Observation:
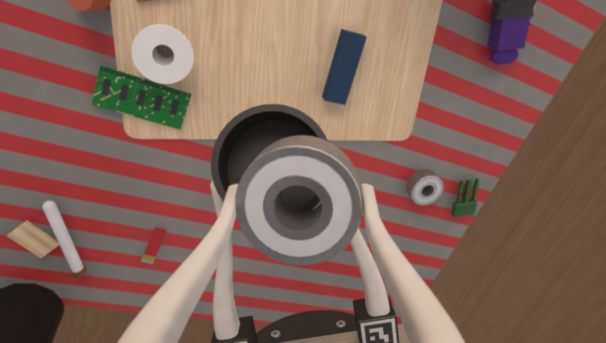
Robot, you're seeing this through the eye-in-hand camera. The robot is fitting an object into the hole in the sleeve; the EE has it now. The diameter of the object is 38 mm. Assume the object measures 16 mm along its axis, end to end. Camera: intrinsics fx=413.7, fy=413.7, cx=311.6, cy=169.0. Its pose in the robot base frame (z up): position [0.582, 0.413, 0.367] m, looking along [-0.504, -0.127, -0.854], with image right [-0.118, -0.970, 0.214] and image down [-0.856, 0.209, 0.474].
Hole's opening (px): [271, 163]
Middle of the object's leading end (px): [302, 191]
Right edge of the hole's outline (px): [325, 163]
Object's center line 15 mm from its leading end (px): [298, 207]
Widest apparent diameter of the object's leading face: 114 px
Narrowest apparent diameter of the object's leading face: 107 px
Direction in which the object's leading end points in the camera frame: [0.08, -0.27, 0.96]
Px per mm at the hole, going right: 2.8
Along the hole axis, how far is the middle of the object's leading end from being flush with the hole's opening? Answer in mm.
Can't tell exactly when looking along the axis: roughly 1 to 17 mm. A side view would settle it.
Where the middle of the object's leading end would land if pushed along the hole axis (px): [303, 192]
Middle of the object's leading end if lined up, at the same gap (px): [268, 160]
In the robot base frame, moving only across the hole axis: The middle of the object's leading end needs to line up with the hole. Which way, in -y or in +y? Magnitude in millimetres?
+y, 9 mm
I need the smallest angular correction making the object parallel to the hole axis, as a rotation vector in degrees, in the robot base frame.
[5, 20, -7]
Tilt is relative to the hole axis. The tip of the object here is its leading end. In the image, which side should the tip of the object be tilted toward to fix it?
Left
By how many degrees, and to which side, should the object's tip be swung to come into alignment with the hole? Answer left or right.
4 degrees, left
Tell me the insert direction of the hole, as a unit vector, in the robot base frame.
[-0.58, -0.12, -0.80]
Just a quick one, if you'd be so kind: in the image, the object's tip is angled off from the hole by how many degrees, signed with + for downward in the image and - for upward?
-21°
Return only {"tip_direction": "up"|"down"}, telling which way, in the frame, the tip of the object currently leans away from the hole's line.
{"tip_direction": "up"}
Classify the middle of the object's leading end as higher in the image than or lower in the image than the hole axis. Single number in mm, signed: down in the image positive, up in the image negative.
10
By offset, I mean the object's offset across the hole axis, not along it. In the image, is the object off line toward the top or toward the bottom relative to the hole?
Toward the bottom
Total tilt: 22 deg
